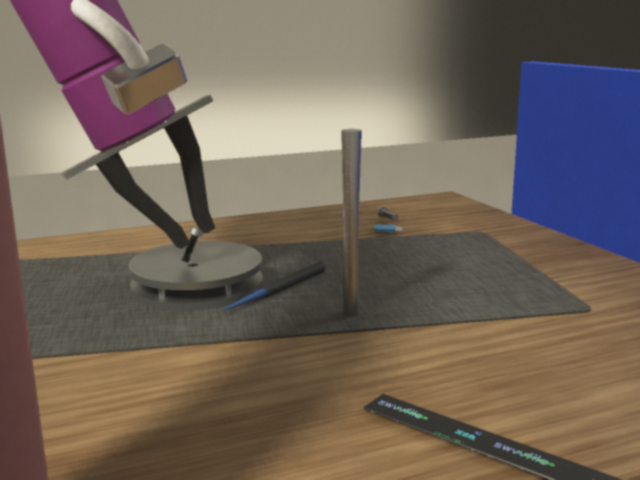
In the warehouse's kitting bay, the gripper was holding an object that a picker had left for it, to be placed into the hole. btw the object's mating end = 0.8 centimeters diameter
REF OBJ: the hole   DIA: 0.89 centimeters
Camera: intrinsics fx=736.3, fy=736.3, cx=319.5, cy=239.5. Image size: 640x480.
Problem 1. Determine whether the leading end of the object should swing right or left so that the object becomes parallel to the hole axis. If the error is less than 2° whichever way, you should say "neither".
right
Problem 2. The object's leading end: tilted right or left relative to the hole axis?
left
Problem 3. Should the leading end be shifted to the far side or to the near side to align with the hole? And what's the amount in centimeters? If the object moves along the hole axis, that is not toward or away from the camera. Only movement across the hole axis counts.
Hard to tell from this view: probably between 0.2 cm to the near side and 1.0 cm to the far side. A closer look or another angle would help.
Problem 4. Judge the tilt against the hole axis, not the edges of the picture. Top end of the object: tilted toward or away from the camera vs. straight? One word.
away
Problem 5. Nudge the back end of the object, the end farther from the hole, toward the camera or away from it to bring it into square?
Toward the camera
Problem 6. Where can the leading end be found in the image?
(184, 262)
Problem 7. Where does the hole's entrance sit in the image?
(192, 265)
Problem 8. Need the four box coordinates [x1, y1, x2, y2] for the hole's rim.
[187, 263, 198, 266]
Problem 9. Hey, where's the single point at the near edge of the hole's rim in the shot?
(193, 266)
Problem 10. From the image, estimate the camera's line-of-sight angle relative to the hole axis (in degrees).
71
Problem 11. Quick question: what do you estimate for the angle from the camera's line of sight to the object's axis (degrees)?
86
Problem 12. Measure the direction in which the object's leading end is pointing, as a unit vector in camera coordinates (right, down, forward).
[-0.36, 0.93, -0.02]
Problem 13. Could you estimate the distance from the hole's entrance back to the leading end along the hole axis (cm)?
0.4
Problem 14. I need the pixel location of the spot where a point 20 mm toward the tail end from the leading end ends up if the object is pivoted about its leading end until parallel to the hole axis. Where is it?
(182, 239)
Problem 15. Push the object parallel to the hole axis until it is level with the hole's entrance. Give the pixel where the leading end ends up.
(184, 267)
